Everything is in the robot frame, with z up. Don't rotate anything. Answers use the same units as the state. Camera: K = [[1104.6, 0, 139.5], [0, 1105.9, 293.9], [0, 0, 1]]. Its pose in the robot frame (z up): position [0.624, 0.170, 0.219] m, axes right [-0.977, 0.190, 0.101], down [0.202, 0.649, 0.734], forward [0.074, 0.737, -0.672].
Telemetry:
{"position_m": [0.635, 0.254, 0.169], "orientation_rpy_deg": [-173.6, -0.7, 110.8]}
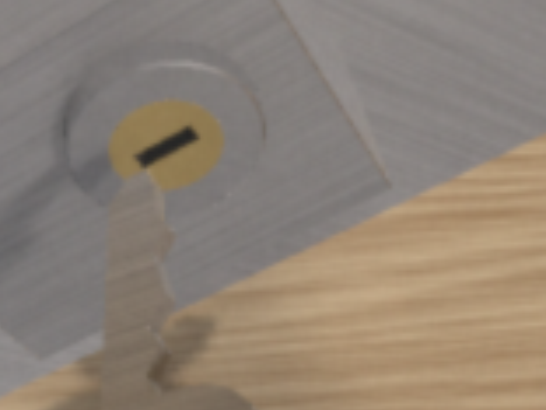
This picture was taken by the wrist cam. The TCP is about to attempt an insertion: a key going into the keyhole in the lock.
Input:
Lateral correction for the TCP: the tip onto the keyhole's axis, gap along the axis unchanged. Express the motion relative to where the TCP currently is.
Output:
[-0.003, 0.003, 0.000]
